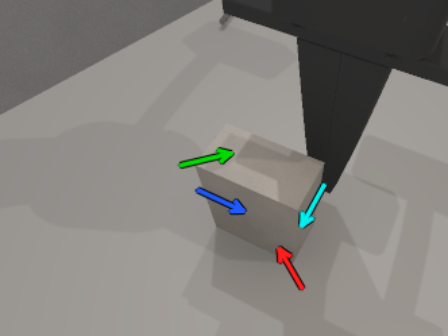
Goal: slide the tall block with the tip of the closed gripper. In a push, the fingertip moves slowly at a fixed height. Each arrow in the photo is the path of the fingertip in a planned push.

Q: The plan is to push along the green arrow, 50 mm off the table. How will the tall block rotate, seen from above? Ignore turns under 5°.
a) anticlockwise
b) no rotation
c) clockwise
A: c
